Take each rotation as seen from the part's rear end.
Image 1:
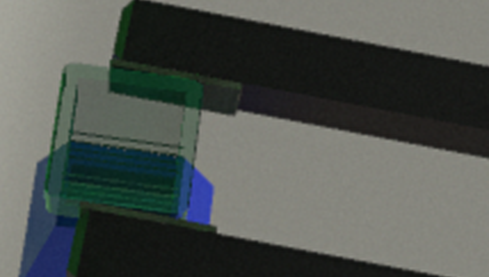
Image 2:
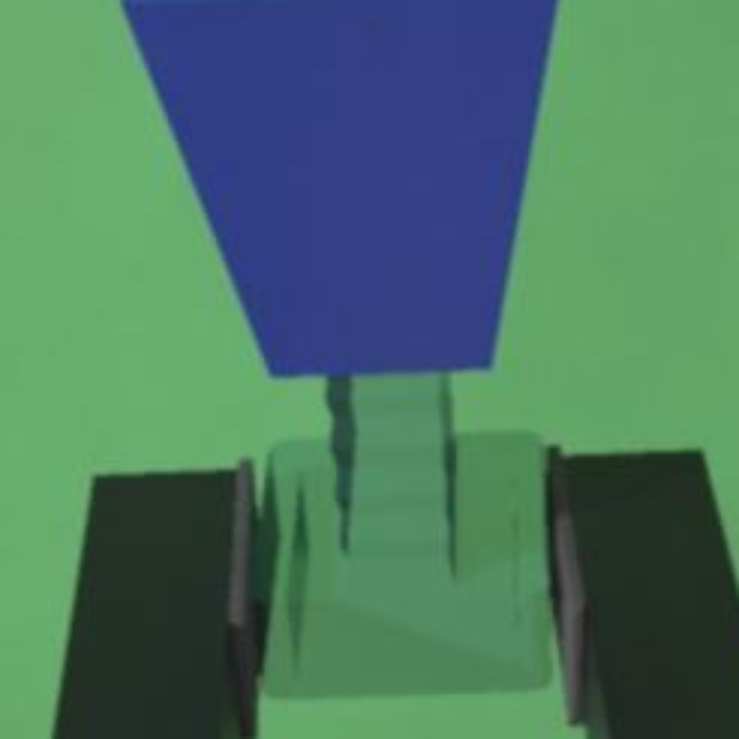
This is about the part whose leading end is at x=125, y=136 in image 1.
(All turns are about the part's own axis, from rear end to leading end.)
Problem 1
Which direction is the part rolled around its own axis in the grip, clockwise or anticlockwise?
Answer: Clockwise
